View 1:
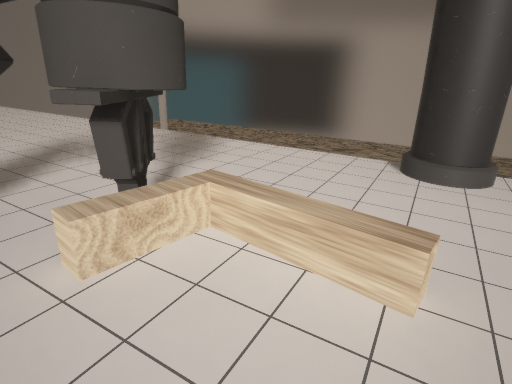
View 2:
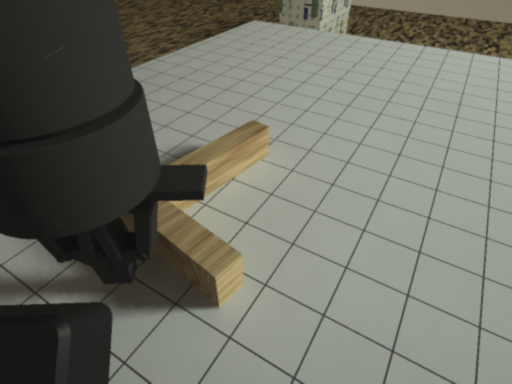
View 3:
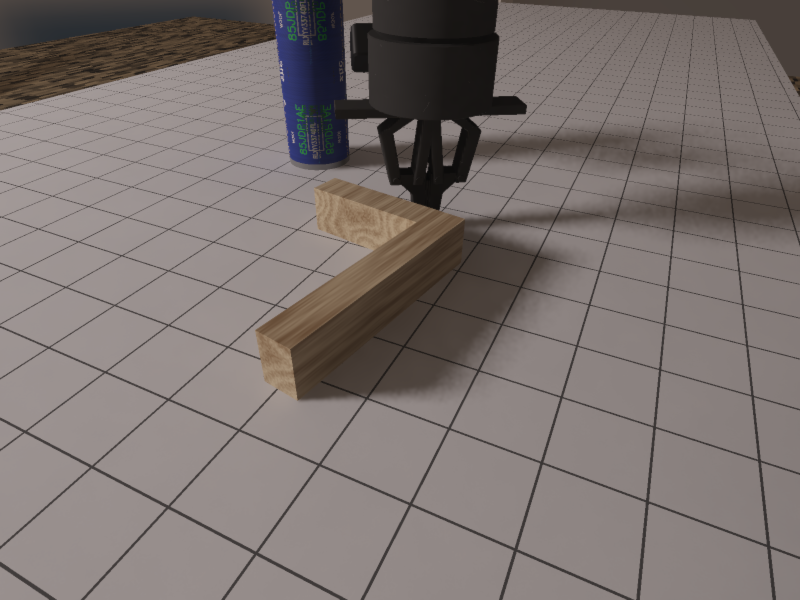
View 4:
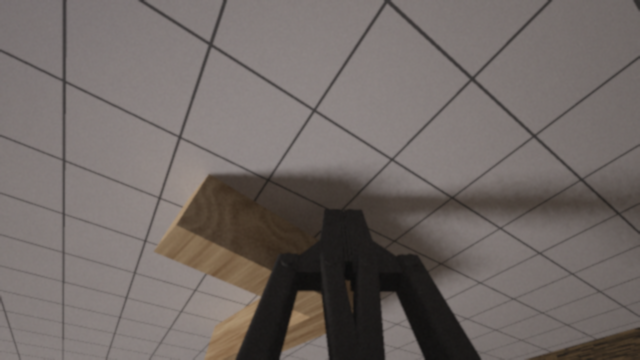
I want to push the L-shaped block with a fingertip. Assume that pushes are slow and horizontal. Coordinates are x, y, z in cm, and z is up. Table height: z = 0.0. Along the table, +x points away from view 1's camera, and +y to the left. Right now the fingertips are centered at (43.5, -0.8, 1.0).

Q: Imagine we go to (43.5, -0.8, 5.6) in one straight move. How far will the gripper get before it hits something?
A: All the way
